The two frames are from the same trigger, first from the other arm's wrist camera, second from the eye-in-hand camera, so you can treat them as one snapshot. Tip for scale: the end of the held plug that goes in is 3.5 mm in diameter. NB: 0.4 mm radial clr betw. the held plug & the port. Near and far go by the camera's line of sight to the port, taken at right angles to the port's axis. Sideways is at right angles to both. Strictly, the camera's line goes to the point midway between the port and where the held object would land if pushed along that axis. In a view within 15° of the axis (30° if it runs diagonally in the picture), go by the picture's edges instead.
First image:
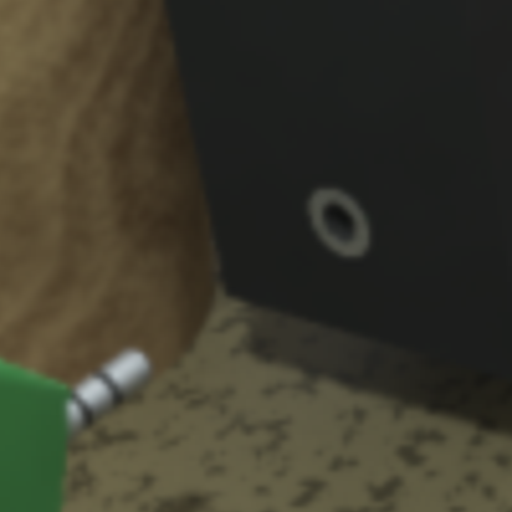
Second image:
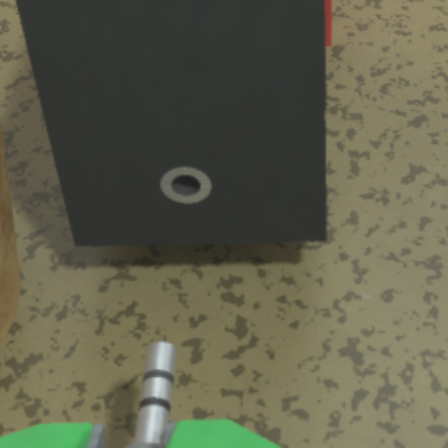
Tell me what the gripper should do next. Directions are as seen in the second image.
It's lined up and straight, so push it straight in.

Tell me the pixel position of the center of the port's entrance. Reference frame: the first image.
(339, 222)

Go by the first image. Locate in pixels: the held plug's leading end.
(140, 364)

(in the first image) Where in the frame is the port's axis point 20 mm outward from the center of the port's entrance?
(194, 327)

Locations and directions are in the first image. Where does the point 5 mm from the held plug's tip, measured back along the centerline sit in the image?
(100, 393)

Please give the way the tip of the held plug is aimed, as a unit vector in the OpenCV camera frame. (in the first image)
[0.63, -0.38, 0.67]

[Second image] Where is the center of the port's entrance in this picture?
(186, 185)

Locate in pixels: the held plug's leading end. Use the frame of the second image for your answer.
(162, 347)

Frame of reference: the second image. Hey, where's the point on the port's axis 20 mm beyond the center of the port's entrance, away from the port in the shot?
(170, 301)

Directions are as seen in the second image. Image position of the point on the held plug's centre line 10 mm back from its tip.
(152, 424)

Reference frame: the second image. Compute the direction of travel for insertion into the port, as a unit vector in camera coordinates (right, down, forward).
[-0.02, -0.60, 0.80]

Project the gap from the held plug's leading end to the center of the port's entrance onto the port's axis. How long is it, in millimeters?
26.7 mm

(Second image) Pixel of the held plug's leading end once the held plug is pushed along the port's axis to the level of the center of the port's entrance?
(184, 185)

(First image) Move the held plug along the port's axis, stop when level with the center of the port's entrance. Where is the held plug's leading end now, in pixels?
(338, 222)

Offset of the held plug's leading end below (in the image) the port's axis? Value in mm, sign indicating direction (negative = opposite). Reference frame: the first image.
-0.1
